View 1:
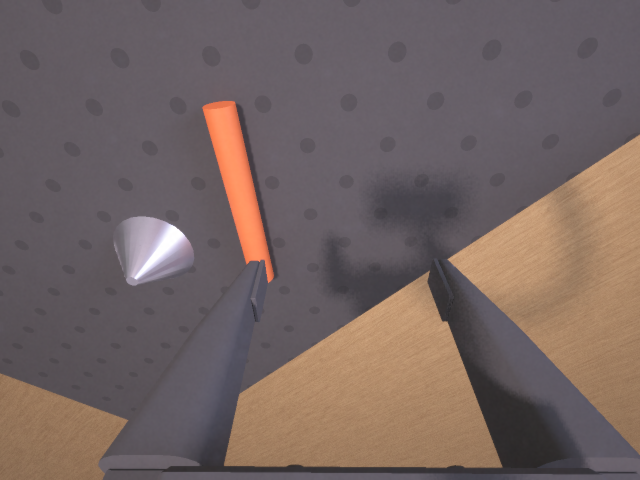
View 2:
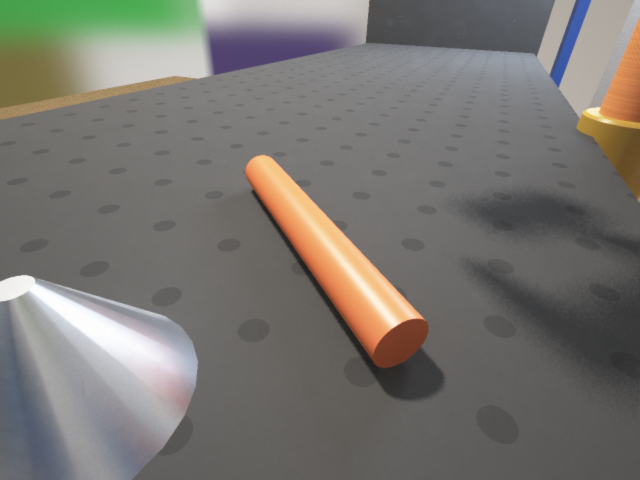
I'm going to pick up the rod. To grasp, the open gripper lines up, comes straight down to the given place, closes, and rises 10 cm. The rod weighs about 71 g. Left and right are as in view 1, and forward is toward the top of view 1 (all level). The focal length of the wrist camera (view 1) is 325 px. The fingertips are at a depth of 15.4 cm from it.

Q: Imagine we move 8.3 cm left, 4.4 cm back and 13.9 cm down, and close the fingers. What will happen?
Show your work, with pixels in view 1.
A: Open fingertips: (201, 206) and (286, 205)
Their height above the table: 1.2 cm
Way in: clear.
The fingers overlap it by 1.2 cm from their tips.
Width at the pads: 2.4 cm
Once gripped, the pads press on it about 5° from head-on.
Weight: about 71 g
Center of mass: (244, 205), 0.1 cm horizontally from the middle of where it's gripped
The pads can hold that.
Answer: It's held firmly, and lifts cleanly.
